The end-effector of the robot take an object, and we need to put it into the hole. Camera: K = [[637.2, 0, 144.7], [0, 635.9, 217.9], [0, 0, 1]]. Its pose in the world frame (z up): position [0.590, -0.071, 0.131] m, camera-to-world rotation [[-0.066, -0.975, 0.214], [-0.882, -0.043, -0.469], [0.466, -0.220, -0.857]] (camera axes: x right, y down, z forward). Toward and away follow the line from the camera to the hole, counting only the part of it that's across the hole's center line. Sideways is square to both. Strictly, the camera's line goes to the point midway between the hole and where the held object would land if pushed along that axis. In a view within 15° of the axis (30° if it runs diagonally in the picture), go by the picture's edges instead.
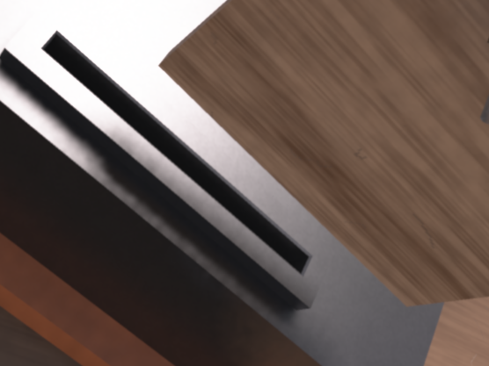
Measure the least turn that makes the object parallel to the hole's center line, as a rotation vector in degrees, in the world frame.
[0, 0, 0]
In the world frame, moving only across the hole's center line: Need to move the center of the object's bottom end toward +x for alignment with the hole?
Yes
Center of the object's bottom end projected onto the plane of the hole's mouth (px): (251, 203)
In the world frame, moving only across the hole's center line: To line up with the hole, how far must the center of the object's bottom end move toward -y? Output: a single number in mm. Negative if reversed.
-13.5
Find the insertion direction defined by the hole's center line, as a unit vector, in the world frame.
[0.00, 0.00, -1.00]
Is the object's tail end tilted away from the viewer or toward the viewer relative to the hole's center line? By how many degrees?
0.0°
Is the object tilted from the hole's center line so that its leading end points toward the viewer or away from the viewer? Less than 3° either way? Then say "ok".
ok
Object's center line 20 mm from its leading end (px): (386, 150)
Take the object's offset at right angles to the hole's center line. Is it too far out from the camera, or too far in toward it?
Too far out from the camera, 9.3 mm.
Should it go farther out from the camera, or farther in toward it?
Farther in toward the camera, 9.3 mm.
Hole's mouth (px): (187, 160)
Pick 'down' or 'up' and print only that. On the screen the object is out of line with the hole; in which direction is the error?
down
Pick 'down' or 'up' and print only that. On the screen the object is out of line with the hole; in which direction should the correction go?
up
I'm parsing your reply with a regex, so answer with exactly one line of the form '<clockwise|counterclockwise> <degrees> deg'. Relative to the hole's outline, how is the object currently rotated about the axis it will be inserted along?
clockwise 2.1 deg
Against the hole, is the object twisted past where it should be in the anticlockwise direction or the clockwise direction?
clockwise
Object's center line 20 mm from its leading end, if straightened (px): (386, 150)
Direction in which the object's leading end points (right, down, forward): [-0.47, 0.22, 0.86]
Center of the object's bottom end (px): (294, 186)
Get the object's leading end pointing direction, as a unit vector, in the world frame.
[0.00, 0.00, -1.00]
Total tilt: 0.0°
